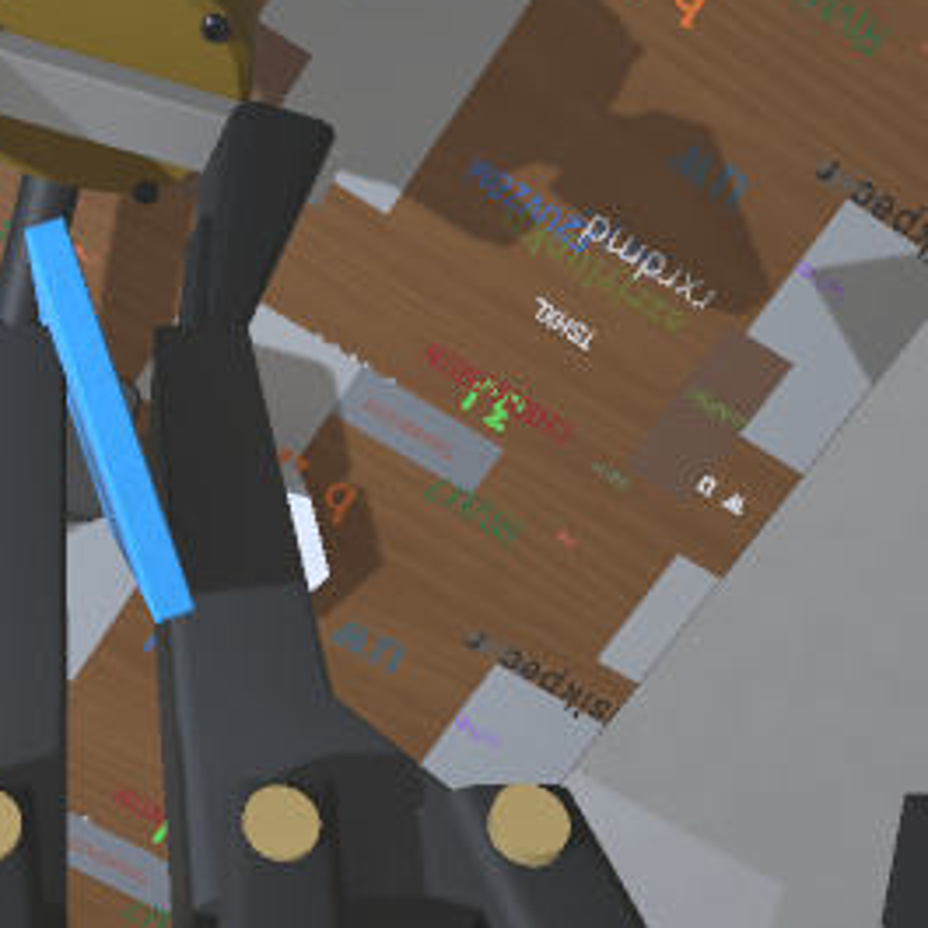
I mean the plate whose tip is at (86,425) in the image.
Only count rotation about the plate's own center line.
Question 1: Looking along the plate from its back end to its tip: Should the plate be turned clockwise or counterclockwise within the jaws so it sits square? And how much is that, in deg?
clockwise, 19 deg
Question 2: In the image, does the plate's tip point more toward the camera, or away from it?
away
